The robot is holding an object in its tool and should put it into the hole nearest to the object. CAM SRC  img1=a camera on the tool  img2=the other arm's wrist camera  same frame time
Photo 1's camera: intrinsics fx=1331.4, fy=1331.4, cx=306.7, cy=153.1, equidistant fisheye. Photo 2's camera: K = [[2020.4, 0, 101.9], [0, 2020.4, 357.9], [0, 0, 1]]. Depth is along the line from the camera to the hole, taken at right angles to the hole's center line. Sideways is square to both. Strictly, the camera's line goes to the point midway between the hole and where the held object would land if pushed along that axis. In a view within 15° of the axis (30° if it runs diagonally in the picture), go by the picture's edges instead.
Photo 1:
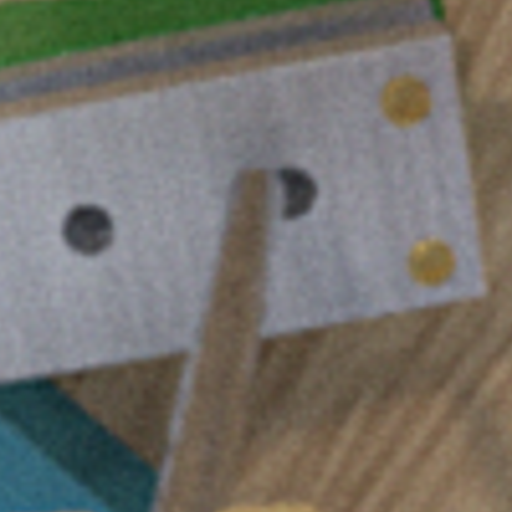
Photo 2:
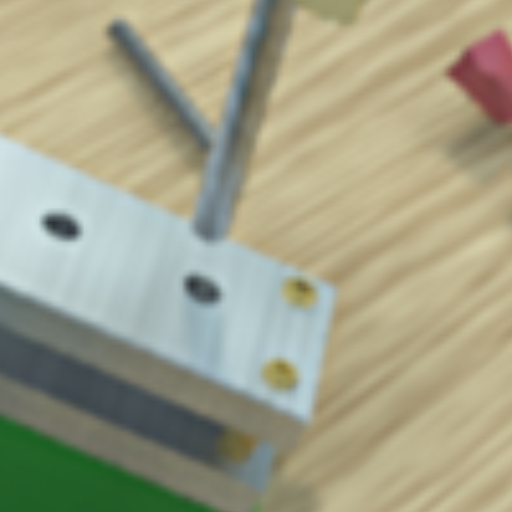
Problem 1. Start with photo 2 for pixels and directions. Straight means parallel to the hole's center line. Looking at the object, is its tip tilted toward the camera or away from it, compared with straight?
away
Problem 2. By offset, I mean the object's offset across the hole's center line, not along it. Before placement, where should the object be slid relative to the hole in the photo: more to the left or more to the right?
It should be slid more to the right.
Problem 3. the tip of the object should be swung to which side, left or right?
left
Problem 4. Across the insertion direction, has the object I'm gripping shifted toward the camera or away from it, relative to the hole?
It has shifted away from the camera.
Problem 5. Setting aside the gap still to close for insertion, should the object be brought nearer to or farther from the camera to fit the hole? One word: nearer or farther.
nearer
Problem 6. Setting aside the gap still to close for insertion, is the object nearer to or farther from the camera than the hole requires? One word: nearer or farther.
farther
